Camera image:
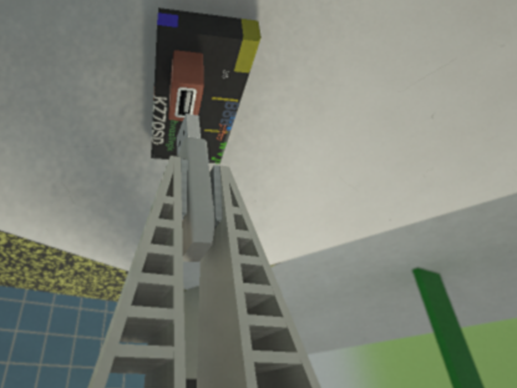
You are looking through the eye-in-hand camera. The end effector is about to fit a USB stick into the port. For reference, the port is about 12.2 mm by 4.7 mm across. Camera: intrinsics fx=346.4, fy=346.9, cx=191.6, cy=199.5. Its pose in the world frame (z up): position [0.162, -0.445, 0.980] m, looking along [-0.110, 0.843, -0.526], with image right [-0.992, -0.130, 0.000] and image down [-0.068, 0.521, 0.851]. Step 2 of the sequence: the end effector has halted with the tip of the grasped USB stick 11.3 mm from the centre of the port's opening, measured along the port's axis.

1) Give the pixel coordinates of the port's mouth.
[185, 103]

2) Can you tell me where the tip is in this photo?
[187, 126]

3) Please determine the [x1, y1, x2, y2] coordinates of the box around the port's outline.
[177, 89, 194, 116]

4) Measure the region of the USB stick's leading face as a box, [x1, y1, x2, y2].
[176, 112, 198, 139]

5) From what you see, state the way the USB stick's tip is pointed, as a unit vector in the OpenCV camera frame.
[-0.06, -0.84, 0.54]

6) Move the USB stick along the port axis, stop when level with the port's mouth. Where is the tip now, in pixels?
[187, 103]

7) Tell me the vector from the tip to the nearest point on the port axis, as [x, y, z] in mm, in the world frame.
[0.8, 0.0, 0.0]

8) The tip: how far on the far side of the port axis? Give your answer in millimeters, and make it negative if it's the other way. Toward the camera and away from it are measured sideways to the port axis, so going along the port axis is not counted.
0.1

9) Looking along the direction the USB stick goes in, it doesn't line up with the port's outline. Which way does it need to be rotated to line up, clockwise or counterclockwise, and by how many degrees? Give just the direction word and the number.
counterclockwise 9

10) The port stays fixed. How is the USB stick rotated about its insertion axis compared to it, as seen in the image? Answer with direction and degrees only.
clockwise 9 degrees

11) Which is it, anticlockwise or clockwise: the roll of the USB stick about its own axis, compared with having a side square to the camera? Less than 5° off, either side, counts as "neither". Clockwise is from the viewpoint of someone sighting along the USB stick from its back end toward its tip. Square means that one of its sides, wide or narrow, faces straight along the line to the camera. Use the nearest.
Clockwise

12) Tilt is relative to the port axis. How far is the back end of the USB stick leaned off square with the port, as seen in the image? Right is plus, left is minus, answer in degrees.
3°

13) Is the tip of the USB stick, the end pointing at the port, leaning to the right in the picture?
No

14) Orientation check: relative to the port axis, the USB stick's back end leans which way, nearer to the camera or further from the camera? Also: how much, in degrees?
Nearer, 1°

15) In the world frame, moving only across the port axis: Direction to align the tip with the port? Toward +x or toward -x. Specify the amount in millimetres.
+x, 0.8 mm
